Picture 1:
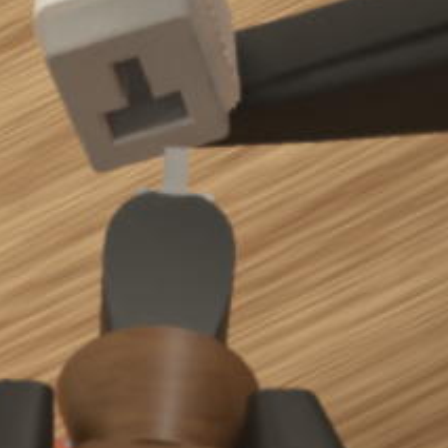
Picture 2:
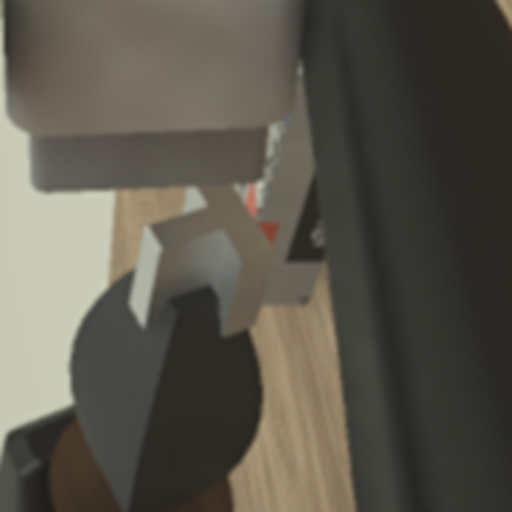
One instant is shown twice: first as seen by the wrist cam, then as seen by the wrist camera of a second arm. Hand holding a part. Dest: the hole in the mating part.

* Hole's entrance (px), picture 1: (138, 97)
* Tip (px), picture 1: (174, 181)
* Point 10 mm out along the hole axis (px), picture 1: (139, 150)
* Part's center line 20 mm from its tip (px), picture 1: (166, 290)
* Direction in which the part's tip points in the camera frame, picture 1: [0.04, -0.65, 0.76]
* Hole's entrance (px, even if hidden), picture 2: (139, 106)
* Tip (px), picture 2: (201, 222)
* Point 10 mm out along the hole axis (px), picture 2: (136, 199)
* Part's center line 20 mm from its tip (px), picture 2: (166, 378)
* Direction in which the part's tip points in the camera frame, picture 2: [0.11, -0.75, -0.65]
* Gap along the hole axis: 10.2 mm
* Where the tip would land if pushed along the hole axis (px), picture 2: (207, 127)
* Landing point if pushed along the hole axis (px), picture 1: (172, 126)
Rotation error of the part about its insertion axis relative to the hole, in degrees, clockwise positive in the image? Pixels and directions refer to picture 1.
+22
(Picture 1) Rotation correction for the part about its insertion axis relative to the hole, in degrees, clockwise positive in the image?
-22
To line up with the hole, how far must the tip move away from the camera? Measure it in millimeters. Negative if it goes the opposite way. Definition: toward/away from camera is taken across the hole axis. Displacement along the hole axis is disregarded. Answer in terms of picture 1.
-3.7
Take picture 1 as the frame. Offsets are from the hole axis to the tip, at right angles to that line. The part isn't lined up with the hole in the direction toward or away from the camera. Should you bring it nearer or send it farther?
Nearer
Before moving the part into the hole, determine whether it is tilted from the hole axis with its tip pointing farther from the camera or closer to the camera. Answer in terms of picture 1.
Farther
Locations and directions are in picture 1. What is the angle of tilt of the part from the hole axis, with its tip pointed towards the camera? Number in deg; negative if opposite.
-5
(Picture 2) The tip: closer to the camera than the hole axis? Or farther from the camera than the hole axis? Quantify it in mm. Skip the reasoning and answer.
1.7 mm closer
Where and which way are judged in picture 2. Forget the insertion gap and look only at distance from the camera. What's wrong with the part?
Too close to the camera.
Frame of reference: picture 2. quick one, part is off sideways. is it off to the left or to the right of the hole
to the right
